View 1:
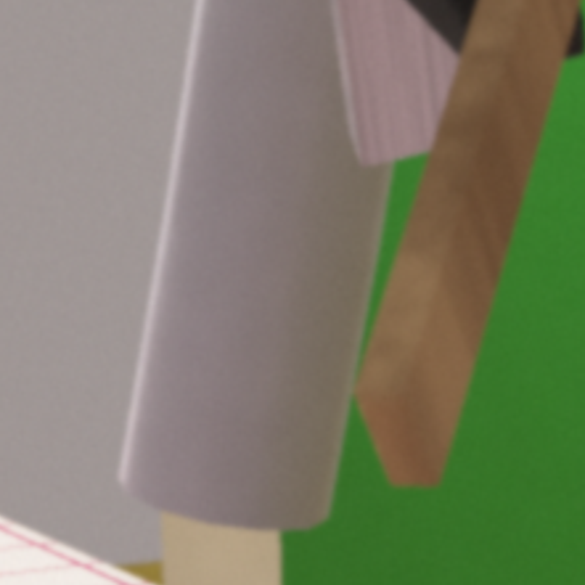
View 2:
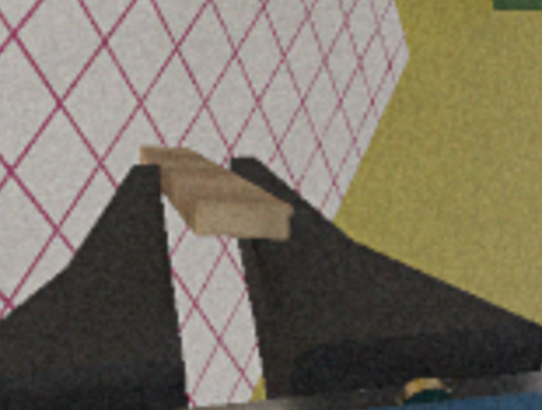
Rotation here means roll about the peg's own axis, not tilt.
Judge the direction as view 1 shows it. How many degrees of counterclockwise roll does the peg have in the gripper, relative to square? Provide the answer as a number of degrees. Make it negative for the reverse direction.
8

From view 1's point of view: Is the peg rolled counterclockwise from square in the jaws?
yes

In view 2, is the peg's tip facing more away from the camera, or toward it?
away

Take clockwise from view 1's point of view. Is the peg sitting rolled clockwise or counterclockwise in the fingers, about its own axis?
counterclockwise

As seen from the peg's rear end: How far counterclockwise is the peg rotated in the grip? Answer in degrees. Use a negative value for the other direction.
-8
